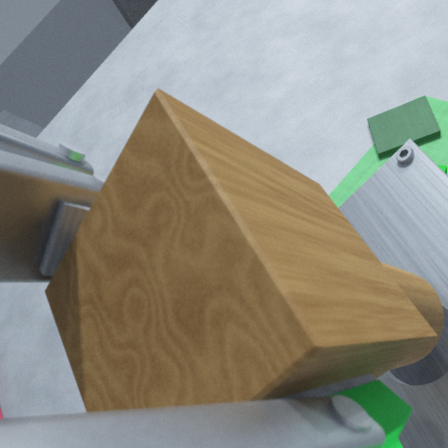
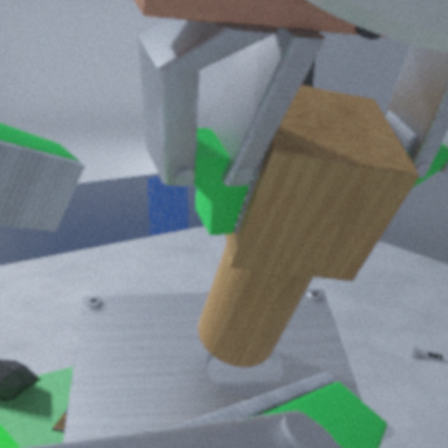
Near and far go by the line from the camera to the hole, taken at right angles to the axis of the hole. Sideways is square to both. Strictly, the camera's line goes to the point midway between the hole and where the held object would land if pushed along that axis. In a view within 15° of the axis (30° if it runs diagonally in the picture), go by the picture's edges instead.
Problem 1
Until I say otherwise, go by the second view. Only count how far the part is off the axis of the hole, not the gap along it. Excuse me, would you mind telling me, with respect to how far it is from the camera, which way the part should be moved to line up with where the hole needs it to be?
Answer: Nearer the camera
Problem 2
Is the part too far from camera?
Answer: Yes
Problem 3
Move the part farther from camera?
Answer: No
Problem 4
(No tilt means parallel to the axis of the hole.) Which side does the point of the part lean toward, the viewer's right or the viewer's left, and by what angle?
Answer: The viewer's left, 11.6°
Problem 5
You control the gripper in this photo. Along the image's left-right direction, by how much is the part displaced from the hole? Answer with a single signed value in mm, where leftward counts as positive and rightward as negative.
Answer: +4.5 mm
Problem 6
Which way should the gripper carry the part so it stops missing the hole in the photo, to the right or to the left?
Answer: It should carry it to the right.
